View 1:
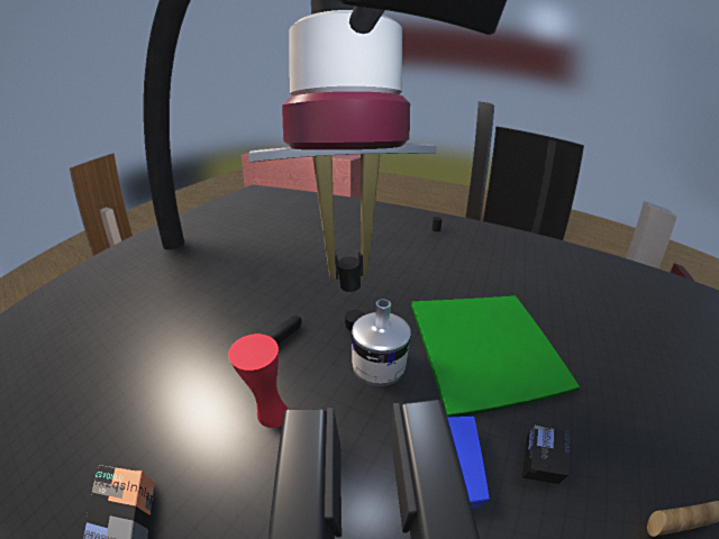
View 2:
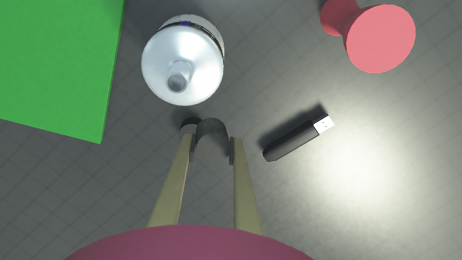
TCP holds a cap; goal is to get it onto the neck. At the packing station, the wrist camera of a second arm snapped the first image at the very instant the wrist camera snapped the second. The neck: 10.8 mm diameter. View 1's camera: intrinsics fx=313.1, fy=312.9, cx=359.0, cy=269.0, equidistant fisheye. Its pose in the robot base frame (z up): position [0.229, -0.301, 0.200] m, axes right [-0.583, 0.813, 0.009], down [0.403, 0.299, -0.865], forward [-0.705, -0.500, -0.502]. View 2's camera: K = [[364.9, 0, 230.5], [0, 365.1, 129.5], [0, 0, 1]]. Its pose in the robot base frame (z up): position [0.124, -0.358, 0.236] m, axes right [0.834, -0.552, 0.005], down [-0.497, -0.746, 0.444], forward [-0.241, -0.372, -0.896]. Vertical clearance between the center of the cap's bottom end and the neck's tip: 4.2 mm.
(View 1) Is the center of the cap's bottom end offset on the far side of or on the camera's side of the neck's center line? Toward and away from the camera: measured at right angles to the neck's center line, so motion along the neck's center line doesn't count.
Far side

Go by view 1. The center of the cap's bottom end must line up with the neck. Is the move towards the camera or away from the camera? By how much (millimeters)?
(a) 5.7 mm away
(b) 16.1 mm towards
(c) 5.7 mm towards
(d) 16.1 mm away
b
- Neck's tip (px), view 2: (176, 83)
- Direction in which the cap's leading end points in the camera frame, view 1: [0.05, 0.79, 0.61]
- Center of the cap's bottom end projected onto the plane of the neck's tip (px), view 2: (211, 128)
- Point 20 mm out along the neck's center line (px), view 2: (170, 98)
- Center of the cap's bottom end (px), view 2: (211, 131)
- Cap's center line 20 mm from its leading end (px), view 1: (348, 264)
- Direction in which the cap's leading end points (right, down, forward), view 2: [-0.11, -0.35, 0.93]
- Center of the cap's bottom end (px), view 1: (350, 285)
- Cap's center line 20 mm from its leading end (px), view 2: (213, 147)
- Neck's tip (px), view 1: (383, 303)

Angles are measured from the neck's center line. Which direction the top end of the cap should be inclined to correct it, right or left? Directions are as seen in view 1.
It should be inclined to the right.

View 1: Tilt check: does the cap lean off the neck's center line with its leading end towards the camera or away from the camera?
Away

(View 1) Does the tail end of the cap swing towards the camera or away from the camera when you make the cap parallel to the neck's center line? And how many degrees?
Away, 8 degrees
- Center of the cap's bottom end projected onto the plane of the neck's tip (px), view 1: (350, 290)

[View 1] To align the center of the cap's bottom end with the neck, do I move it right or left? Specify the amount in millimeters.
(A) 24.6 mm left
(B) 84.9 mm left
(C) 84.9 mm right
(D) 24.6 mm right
D

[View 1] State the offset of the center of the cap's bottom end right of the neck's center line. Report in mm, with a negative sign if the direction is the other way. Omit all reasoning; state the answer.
-24.6
